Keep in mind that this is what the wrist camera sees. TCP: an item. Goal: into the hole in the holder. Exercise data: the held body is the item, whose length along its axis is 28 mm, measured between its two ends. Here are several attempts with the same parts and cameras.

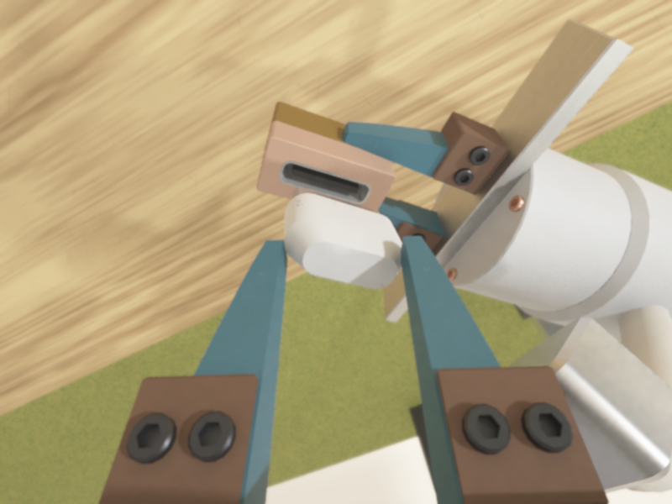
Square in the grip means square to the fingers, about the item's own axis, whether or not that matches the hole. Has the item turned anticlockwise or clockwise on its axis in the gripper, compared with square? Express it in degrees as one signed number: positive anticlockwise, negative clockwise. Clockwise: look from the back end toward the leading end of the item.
-23
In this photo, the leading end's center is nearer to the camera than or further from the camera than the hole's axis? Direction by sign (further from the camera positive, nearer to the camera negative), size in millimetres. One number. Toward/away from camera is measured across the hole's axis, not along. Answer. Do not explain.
1.7
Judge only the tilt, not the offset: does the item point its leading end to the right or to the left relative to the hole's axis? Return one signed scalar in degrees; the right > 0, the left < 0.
-5
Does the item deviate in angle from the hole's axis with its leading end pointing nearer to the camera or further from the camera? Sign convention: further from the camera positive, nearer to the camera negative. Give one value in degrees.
12
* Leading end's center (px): (336, 208)
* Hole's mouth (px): (326, 183)

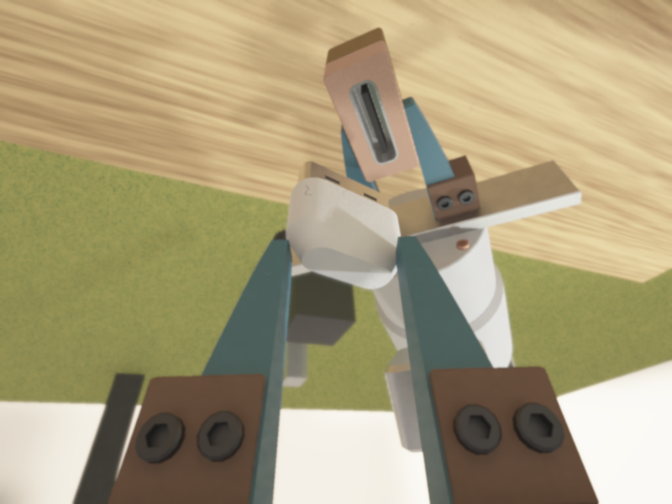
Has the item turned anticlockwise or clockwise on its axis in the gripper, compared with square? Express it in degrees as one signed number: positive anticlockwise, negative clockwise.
-32
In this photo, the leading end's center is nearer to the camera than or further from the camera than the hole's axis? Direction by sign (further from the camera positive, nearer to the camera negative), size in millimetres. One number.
4.9
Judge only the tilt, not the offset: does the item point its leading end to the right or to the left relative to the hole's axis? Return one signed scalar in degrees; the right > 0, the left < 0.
-2
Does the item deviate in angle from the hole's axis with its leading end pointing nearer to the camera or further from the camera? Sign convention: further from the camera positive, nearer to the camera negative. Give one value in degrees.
-4
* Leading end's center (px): (345, 186)
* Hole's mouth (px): (375, 126)

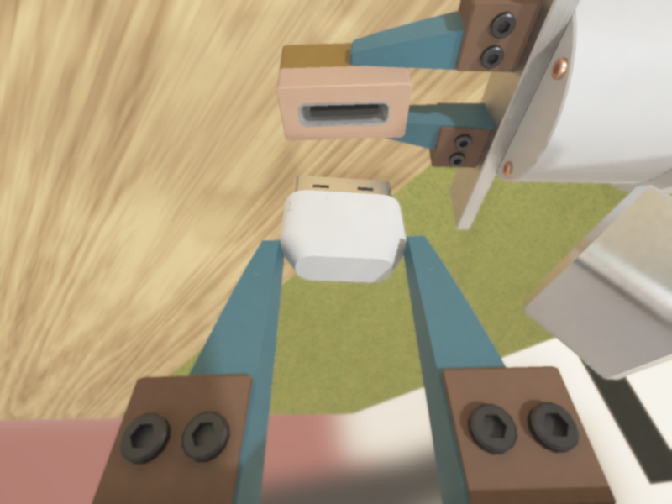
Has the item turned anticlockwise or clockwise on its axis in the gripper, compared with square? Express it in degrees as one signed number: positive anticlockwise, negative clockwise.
-7
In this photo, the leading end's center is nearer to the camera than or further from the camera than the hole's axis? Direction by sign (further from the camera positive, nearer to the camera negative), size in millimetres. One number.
4.1
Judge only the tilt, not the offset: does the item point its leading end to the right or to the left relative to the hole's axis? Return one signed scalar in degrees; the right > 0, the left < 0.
0
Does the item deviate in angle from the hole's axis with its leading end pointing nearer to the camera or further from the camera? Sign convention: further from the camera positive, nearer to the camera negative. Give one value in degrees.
7
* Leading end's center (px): (341, 187)
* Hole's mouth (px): (344, 114)

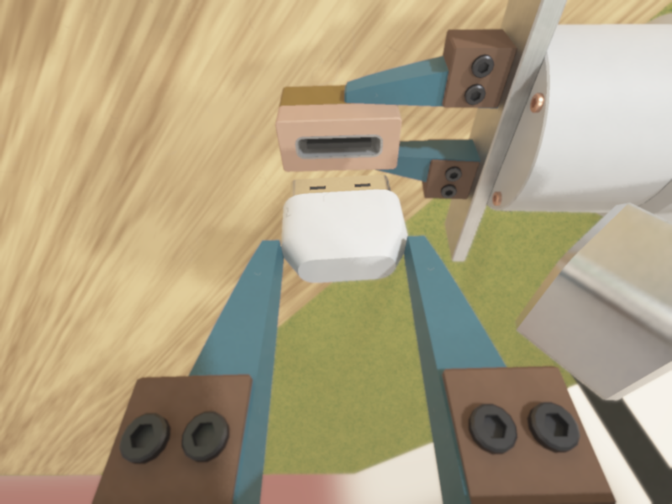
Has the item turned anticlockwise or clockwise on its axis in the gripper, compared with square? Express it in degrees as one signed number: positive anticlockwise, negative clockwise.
0
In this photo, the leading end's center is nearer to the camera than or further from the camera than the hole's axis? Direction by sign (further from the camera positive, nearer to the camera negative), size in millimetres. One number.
-3.1
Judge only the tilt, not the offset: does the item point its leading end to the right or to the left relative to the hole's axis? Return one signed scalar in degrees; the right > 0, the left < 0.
-3
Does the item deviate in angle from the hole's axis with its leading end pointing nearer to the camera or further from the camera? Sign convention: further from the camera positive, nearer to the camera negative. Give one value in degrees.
-2
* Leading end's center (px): (339, 185)
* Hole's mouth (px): (339, 147)

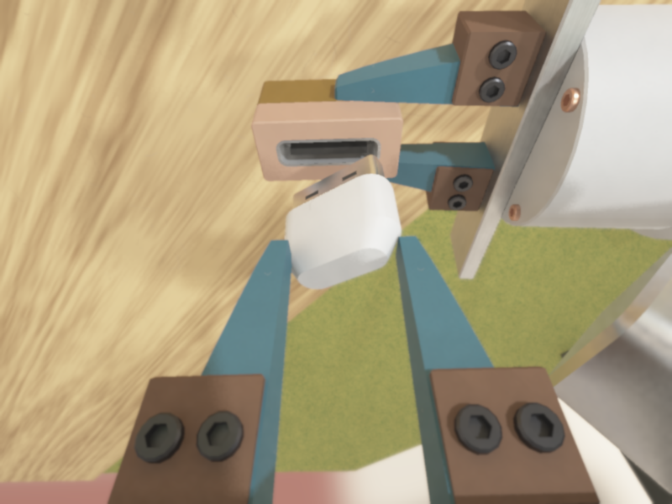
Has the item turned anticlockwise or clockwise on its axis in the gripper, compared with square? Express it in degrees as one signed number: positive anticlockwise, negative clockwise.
31
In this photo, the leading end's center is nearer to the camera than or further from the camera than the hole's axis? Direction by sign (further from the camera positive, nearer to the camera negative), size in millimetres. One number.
4.6
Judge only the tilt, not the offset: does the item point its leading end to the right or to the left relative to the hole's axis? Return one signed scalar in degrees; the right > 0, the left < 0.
-2
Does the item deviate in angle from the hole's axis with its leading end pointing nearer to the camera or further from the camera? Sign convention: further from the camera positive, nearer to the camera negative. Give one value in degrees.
-4
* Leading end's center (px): (336, 182)
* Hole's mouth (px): (328, 152)

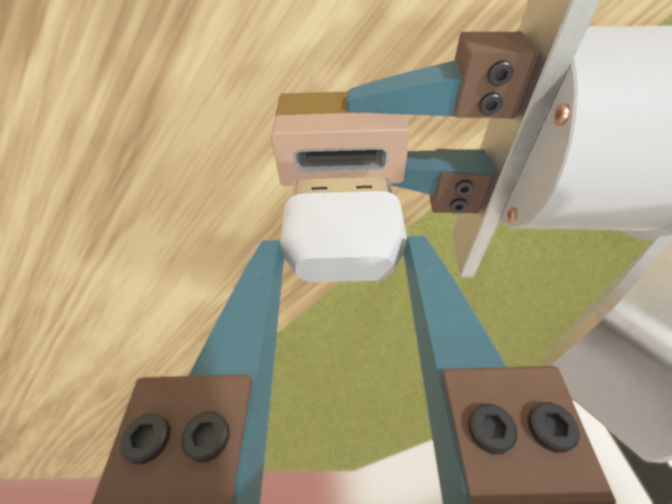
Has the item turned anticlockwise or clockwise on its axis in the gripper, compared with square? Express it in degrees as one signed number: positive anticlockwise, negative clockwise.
0
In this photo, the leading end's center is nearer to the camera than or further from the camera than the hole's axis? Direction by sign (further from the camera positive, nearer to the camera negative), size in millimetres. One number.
0.0
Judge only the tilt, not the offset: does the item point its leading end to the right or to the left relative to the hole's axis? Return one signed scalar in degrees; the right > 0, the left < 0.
0
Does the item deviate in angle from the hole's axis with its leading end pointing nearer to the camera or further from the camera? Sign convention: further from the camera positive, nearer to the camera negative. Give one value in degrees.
0
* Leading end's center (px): (341, 187)
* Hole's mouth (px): (341, 160)

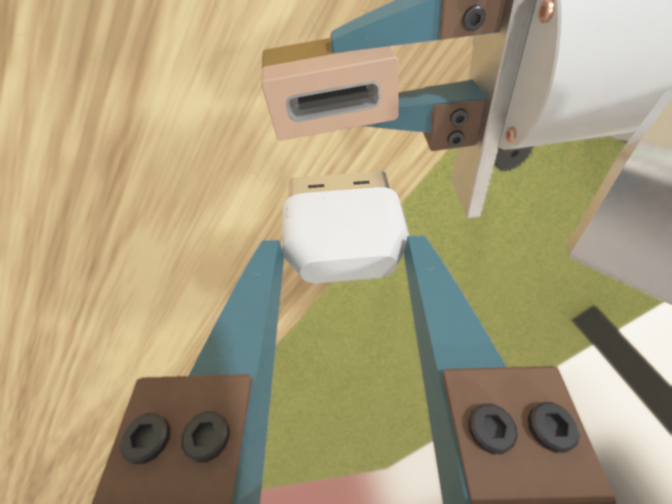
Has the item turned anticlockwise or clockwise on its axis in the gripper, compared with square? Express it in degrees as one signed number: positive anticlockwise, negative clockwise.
0
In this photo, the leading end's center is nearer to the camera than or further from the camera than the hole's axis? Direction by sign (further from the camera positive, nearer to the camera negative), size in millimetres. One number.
9.6
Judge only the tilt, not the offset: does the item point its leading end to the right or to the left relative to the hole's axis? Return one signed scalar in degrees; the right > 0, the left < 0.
3
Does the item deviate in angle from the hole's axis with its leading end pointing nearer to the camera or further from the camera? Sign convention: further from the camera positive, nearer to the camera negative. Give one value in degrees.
-4
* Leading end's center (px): (337, 182)
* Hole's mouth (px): (334, 102)
